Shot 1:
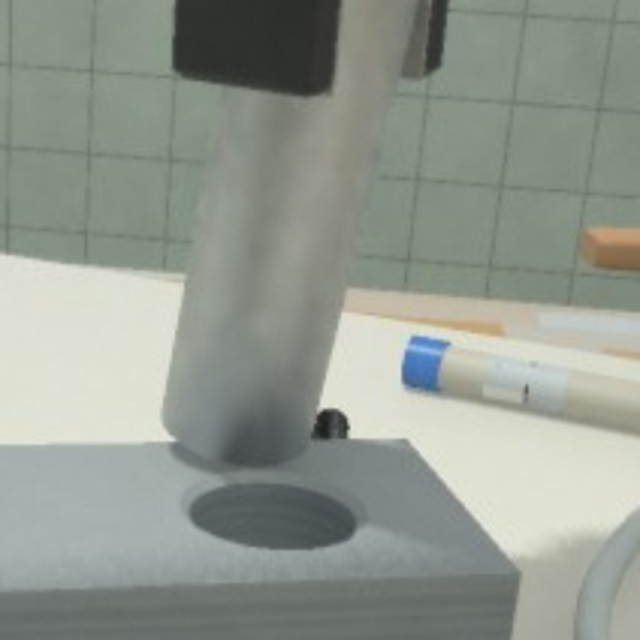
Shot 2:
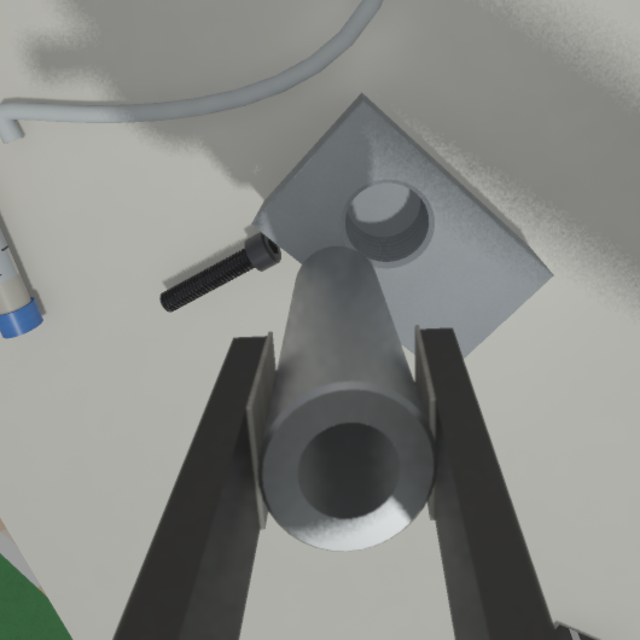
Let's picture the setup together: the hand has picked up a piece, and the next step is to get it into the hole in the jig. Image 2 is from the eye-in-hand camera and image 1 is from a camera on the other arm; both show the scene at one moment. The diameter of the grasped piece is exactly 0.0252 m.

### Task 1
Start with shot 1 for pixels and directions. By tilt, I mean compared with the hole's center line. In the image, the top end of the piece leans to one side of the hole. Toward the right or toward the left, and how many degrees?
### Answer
Toward the right, 7°
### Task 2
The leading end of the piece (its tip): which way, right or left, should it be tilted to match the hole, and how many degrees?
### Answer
Right, 7°
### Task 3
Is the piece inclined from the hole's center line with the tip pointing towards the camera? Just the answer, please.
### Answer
no
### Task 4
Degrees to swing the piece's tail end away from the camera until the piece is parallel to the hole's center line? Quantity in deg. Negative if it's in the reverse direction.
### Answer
8
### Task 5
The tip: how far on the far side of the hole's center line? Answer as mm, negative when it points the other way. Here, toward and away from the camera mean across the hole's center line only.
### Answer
23
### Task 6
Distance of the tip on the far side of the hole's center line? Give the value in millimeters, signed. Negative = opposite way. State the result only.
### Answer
23
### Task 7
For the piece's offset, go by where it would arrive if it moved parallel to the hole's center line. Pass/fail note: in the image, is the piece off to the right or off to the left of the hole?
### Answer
Off to the left
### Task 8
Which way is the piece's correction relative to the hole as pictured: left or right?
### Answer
Right
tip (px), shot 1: [235, 425]
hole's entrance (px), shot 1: [273, 507]
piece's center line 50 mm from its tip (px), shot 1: [296, 140]
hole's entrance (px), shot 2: [387, 225]
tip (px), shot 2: [336, 286]
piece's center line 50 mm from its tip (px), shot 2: [341, 360]
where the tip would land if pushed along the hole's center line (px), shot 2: [337, 280]
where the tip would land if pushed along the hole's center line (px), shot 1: [234, 447]
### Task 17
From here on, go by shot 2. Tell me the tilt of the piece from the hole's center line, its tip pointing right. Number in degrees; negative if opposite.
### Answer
-4
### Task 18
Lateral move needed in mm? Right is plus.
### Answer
16 mm
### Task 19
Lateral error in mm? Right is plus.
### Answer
-16 mm
